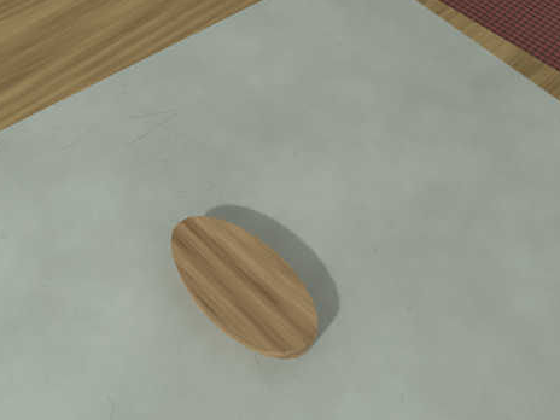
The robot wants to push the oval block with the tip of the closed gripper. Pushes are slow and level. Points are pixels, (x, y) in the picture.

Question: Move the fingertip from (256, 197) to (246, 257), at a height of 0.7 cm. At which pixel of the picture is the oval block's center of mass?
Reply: (242, 285)

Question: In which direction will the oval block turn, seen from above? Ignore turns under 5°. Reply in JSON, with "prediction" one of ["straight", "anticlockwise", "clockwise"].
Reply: {"prediction": "straight"}
